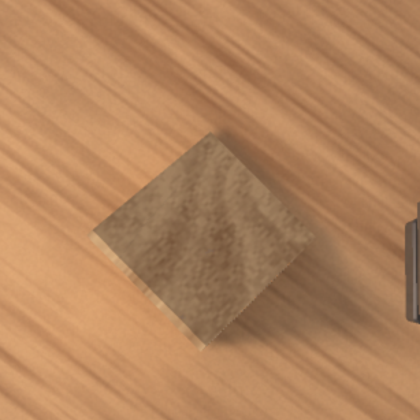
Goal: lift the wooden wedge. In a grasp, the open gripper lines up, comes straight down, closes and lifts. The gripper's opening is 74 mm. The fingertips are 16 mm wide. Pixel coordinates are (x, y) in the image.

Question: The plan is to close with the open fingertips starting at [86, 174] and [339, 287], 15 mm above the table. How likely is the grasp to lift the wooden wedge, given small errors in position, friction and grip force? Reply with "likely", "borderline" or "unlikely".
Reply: borderline
